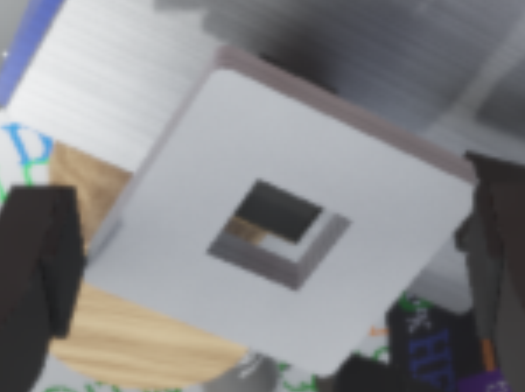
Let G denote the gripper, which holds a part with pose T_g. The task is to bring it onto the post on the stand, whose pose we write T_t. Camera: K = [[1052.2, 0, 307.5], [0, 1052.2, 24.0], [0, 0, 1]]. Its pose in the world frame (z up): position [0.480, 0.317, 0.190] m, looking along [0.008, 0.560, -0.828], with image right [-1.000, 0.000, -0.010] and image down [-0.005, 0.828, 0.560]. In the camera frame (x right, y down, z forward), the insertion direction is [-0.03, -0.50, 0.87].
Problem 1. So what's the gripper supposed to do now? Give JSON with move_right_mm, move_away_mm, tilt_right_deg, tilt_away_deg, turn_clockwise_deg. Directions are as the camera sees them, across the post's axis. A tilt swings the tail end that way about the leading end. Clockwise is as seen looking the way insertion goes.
{"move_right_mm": 0.1, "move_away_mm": 0.0, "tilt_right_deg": 0, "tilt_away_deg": 0, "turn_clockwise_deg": 0}
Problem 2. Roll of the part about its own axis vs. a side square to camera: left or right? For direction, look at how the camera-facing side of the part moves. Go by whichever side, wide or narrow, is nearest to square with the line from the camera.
right
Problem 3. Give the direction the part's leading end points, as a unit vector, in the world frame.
[0.04, 0.07, -1.00]
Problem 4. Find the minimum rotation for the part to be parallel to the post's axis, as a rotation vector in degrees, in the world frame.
[0, 0, 0]
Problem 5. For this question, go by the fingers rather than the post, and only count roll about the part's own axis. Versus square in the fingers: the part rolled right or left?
right
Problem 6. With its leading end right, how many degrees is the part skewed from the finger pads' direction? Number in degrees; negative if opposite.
-1.9
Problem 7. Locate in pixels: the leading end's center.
[278, 208]
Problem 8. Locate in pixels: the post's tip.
[278, 201]
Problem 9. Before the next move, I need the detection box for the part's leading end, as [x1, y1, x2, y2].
[84, 38, 479, 348]
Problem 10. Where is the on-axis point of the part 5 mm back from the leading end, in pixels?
[278, 230]
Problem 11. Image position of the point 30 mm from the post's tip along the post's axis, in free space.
[281, 350]
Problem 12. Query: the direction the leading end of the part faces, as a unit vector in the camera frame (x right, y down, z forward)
[-0.03, -0.50, 0.87]
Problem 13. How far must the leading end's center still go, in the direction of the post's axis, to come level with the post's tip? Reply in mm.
1.6 mm
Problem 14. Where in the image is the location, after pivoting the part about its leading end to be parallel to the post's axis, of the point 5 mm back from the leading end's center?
[278, 230]
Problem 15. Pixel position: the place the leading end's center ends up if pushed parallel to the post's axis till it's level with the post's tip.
[278, 201]
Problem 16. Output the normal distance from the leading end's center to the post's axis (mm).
0.1 mm
